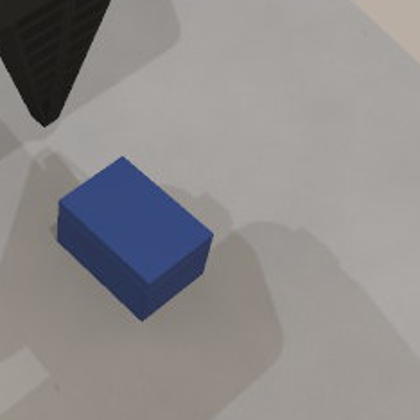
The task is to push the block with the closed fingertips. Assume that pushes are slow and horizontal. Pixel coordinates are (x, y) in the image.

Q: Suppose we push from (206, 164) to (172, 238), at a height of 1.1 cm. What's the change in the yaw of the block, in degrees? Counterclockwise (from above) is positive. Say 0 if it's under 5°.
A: -20
